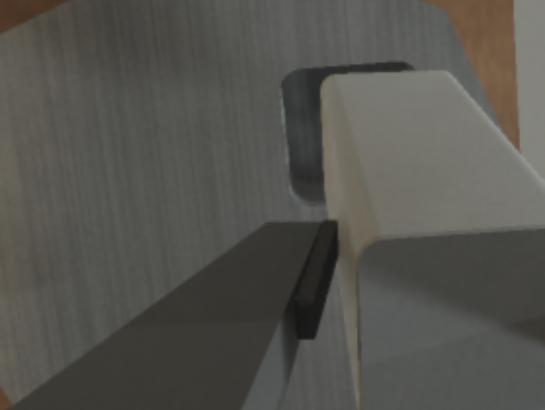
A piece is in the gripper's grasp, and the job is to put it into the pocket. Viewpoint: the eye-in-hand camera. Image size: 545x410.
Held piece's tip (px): x=389, y=137
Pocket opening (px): x=354, y=134
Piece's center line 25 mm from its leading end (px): x=412, y=191
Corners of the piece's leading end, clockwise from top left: x=319, y=74, x=455, y=69, x=455, y=196, x=325, y=203
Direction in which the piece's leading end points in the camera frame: [-0.17, -0.29, 0.94]
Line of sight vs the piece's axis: 18 degrees
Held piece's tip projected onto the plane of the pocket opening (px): x=382, y=124
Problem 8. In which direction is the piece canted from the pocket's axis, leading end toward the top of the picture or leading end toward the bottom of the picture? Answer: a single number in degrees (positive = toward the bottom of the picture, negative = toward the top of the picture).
-6
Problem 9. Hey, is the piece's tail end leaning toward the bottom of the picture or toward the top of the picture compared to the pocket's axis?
Down
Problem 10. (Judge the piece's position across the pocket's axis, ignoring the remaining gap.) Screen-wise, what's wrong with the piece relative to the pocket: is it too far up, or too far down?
It's too far up on the screen.
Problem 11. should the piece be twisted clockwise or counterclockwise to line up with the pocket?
counterclockwise
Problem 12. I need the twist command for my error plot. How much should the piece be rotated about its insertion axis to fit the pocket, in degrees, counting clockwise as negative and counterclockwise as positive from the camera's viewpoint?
3°
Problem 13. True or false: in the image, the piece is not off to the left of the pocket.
True
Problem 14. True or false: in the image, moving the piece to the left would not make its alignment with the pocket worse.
True
